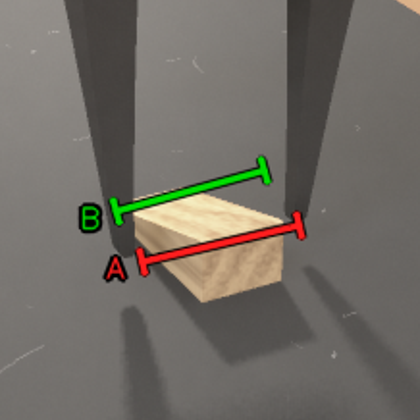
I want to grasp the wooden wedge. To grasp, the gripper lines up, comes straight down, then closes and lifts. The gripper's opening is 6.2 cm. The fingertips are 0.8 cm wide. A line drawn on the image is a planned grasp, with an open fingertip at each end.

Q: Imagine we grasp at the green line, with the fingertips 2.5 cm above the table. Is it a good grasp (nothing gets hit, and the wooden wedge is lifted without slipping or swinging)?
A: No
